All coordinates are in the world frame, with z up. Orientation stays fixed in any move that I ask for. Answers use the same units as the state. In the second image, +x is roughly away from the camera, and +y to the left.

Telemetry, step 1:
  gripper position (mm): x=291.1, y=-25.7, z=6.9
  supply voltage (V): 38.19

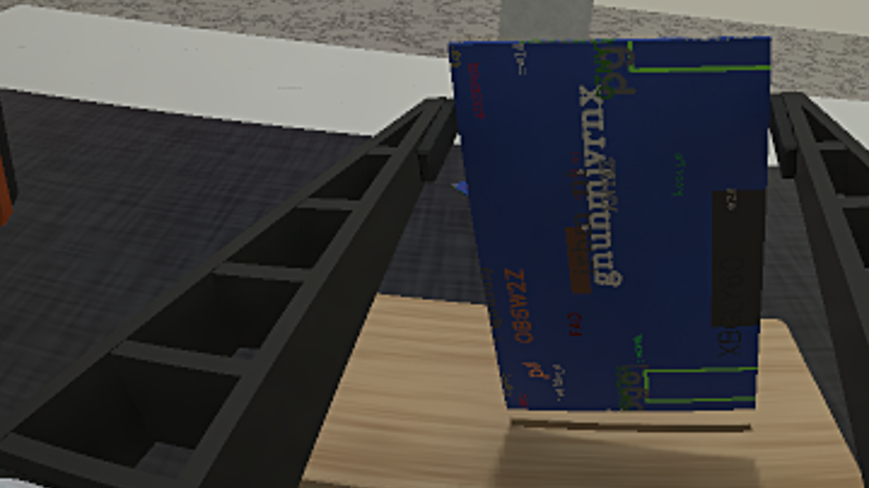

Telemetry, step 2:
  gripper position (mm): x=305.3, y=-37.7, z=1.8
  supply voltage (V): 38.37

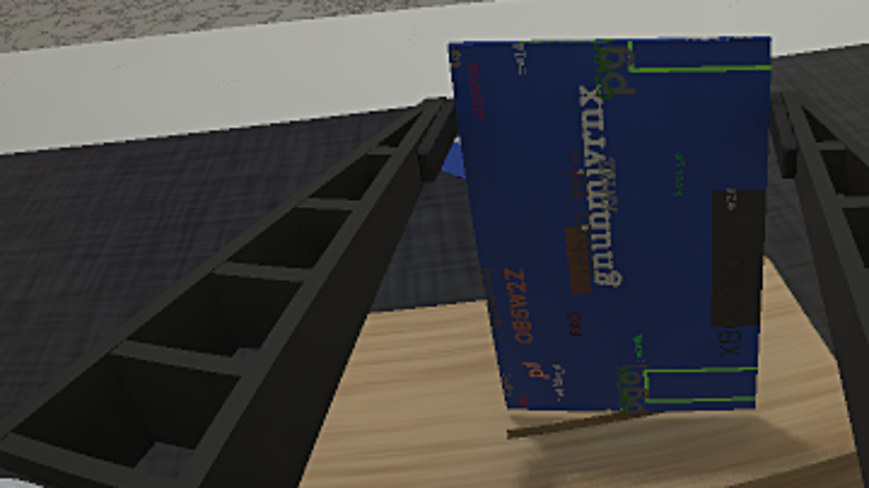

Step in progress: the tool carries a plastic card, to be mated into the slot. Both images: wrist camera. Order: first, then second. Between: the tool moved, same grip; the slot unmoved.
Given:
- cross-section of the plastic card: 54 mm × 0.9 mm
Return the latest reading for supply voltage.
38.37 V
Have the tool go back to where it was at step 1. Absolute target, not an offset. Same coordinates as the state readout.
x=291.1, y=-25.7, z=6.9
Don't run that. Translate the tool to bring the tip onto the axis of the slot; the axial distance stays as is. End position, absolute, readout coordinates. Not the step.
x=306.8, y=-38.4, z=1.8
